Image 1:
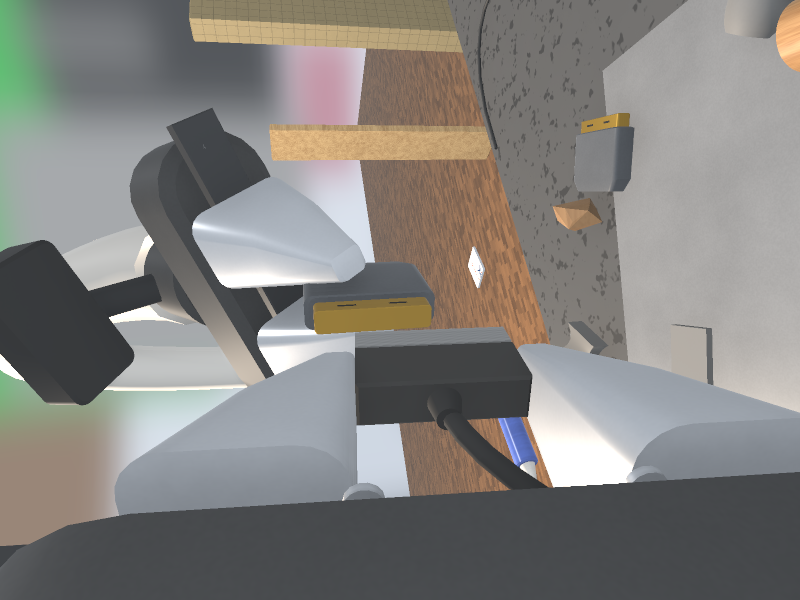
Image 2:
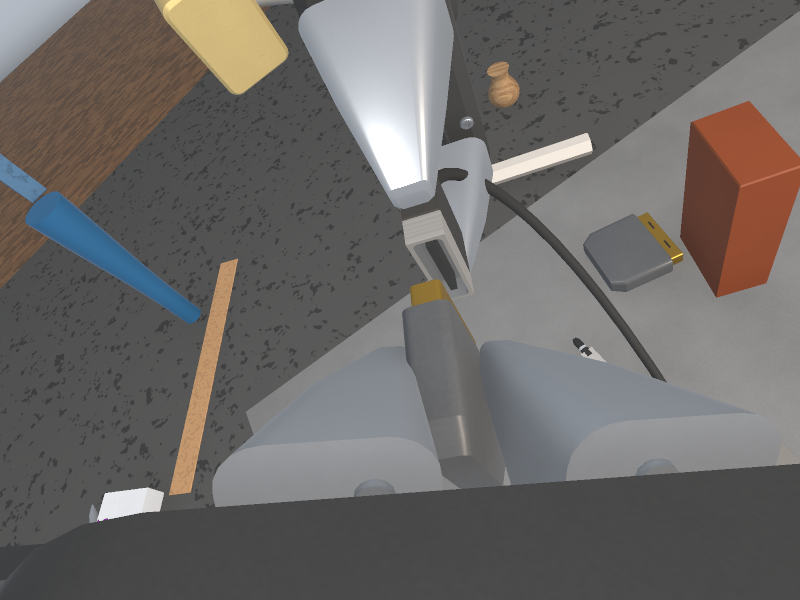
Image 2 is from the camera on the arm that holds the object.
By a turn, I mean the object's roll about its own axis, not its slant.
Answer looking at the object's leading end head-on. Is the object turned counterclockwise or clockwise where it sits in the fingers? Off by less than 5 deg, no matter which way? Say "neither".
clockwise
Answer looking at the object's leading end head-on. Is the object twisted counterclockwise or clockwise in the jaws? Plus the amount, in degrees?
clockwise, 22 deg
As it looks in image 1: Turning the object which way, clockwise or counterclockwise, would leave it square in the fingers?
counterclockwise
